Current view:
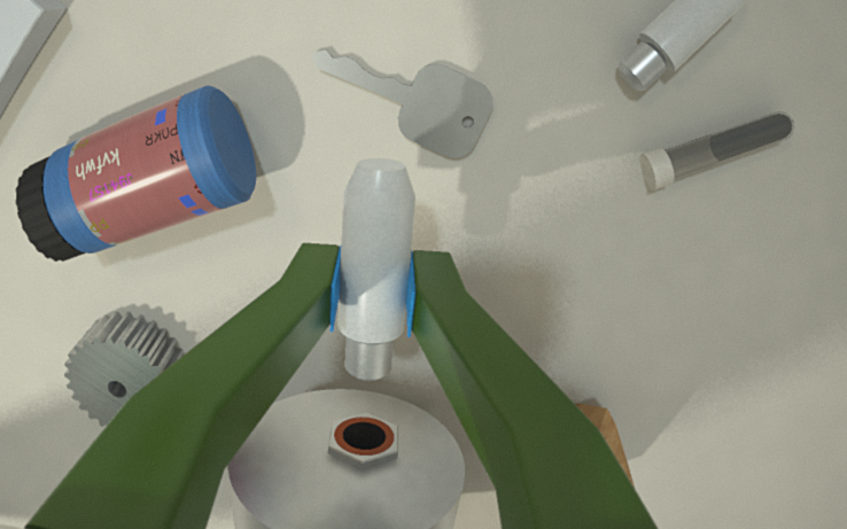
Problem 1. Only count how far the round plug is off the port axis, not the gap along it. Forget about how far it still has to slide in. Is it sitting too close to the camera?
Yes

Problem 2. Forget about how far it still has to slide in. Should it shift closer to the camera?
No
